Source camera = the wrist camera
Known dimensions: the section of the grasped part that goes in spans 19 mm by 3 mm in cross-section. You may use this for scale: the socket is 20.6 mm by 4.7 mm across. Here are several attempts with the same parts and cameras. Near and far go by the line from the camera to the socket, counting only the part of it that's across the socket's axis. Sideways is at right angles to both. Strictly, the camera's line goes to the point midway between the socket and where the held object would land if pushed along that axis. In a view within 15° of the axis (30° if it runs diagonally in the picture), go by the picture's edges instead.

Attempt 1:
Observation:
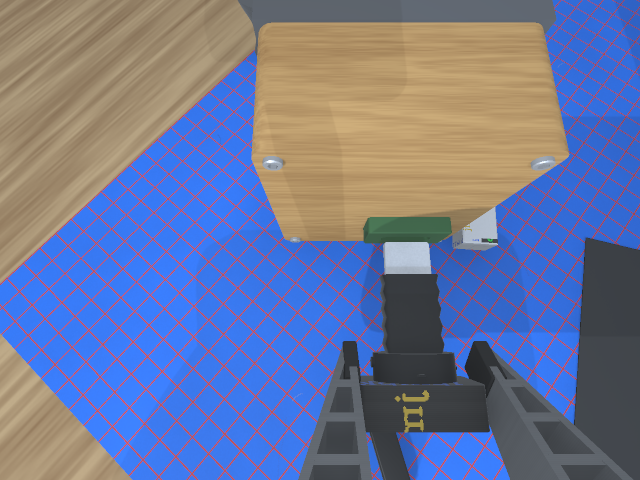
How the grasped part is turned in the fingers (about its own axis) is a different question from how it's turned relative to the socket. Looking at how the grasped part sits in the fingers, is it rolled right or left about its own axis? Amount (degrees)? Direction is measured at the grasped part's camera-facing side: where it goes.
0.0°
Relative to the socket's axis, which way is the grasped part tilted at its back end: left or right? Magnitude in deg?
0.0°
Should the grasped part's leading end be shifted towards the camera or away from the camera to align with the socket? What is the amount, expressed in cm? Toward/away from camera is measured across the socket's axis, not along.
0.00 cm
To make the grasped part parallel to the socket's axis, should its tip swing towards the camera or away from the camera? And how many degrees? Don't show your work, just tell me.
0.0°
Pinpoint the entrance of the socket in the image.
[405, 238]

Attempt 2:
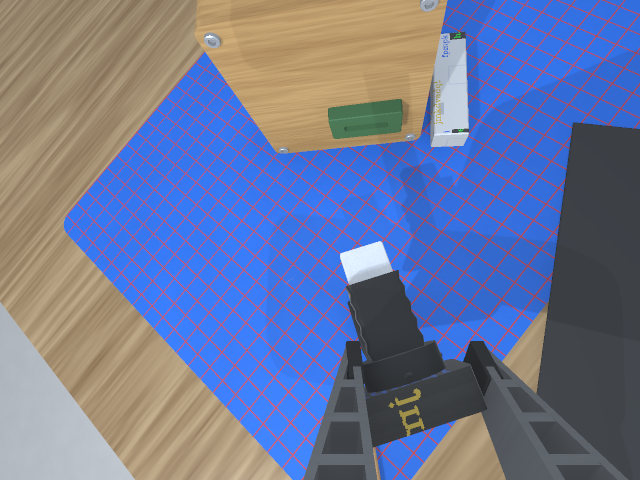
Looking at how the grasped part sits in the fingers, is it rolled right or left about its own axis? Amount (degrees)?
left, 2.9°
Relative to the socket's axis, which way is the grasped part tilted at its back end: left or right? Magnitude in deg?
right, 16.9°
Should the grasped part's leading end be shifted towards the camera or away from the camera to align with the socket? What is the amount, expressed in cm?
away, 0.55 cm
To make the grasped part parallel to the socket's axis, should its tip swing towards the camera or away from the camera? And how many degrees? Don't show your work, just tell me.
towards, 1.0°
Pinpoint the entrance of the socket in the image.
[365, 126]

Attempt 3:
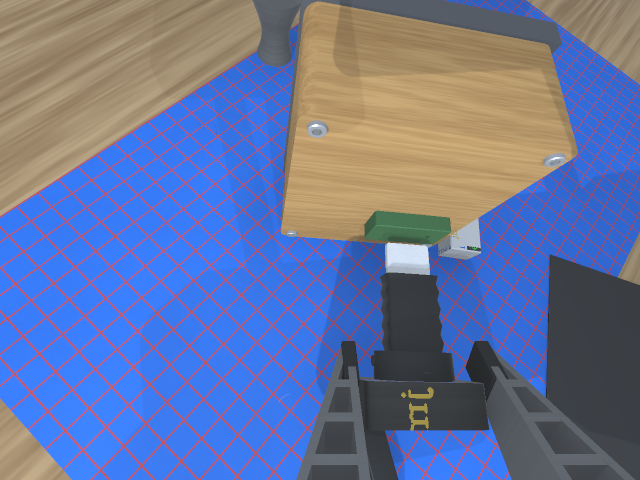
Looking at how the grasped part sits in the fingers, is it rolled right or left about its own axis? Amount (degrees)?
right, 9.4°
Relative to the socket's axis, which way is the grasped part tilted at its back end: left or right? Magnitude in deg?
left, 0.1°
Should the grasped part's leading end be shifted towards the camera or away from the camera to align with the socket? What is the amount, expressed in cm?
away, 0.02 cm
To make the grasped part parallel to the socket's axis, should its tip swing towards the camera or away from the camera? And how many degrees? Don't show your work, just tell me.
towards, 0.1°
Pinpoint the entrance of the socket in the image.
[406, 236]

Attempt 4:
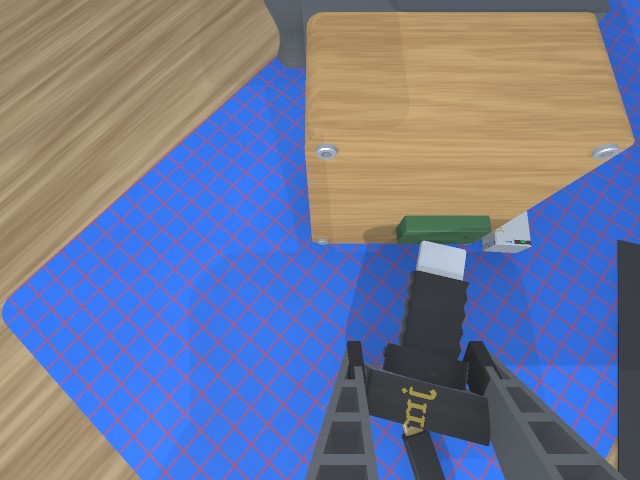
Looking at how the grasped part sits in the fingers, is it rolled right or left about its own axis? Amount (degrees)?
left, 0.3°
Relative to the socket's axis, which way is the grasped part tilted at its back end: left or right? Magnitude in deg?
left, 13.3°
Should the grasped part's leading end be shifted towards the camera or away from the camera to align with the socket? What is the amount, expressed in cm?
towards, 0.42 cm
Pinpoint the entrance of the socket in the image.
[441, 238]

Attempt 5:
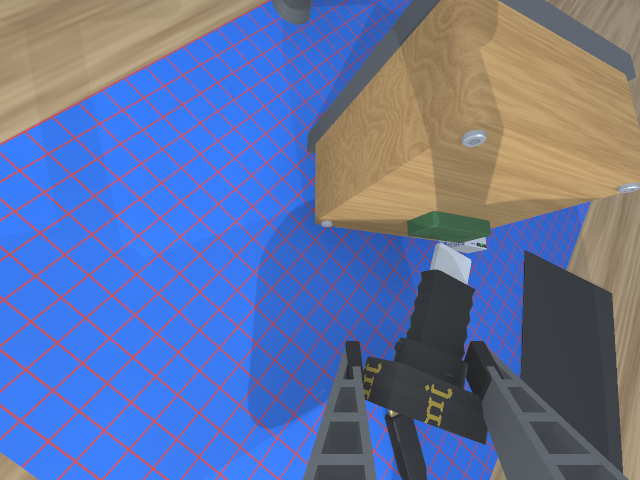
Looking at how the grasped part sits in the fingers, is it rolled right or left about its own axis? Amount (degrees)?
right, 25.0°
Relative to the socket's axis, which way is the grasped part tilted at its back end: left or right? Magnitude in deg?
left, 14.2°
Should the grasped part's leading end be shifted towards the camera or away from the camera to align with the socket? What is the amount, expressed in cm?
away, 0.13 cm
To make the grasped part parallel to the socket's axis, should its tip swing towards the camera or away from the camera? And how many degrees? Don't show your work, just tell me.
towards, 15.1°
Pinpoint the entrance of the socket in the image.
[449, 235]

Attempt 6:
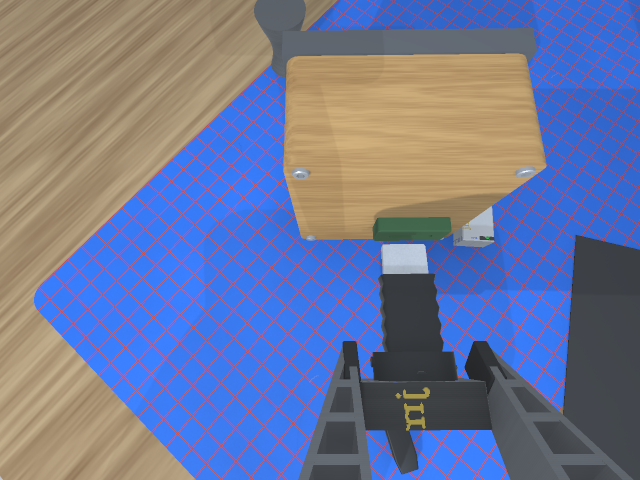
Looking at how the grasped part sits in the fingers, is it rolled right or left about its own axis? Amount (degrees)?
0.0°
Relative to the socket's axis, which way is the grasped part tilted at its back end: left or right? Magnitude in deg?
right, 1.6°
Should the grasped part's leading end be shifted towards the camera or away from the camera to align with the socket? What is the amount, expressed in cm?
away, 1.43 cm
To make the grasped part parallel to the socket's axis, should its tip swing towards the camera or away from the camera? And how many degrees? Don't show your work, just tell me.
towards, 4.9°
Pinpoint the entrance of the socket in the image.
[410, 236]

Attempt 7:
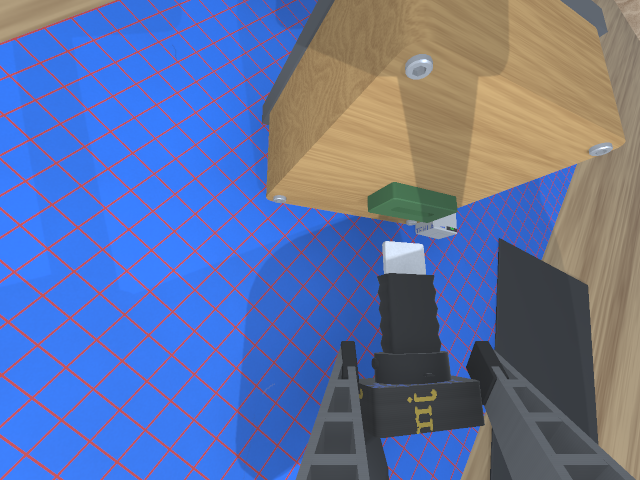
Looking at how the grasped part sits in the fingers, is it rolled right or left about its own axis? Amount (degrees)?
right, 18.3°
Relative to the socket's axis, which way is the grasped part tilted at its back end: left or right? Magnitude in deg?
right, 0.7°
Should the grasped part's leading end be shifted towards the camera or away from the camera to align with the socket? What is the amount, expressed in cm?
towards, 0.68 cm
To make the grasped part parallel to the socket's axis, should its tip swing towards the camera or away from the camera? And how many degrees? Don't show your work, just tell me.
towards, 0.8°
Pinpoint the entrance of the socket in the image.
[412, 212]

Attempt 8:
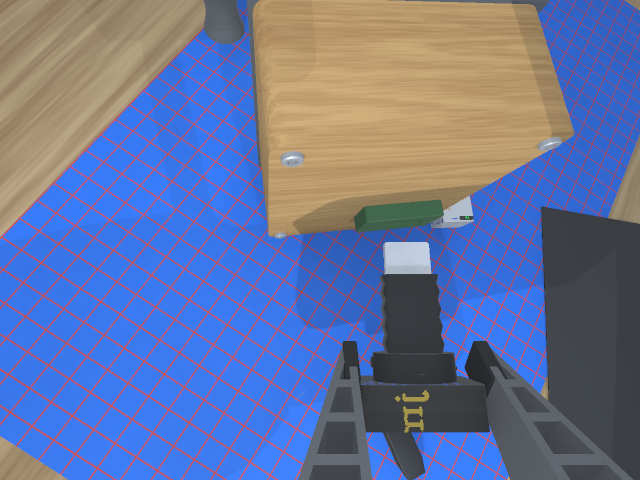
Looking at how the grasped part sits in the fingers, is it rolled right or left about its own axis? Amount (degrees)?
0.0°
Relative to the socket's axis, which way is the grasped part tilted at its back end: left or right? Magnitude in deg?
left, 6.5°
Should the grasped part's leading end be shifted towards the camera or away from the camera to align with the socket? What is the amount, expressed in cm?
towards, 0.14 cm
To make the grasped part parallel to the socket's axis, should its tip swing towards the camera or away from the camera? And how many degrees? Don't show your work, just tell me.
towards, 5.4°
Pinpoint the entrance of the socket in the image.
[398, 224]
